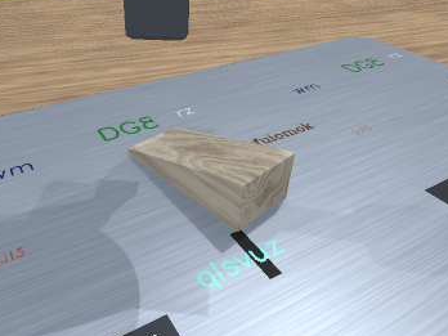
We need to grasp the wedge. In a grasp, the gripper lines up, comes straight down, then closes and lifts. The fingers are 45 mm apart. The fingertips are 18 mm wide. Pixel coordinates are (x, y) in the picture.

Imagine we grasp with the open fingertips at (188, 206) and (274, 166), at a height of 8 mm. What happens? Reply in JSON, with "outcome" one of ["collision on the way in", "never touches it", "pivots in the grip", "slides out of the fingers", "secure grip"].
{"outcome": "secure grip"}
